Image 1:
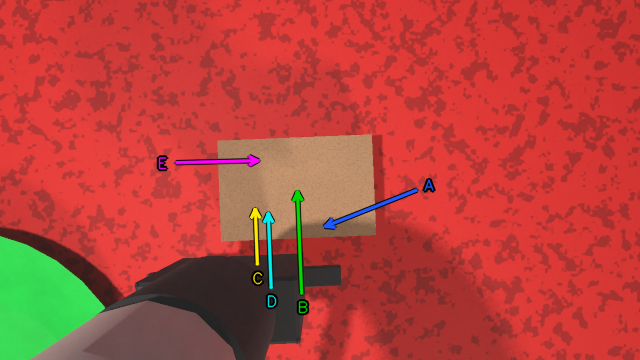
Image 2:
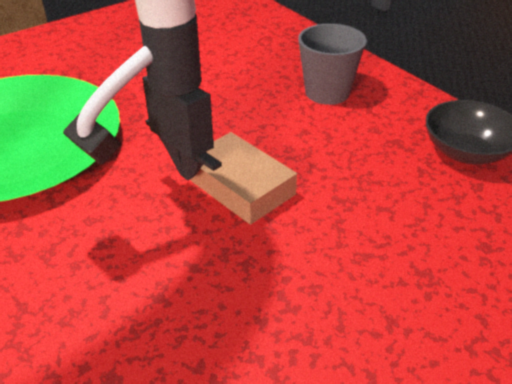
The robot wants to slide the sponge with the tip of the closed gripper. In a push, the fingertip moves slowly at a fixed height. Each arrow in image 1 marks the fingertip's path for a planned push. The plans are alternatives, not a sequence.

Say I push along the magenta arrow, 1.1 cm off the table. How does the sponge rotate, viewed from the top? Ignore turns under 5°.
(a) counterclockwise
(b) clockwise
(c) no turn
b

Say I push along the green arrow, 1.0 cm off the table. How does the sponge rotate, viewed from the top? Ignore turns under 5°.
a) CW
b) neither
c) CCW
b

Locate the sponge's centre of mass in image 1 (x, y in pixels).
(297, 187)
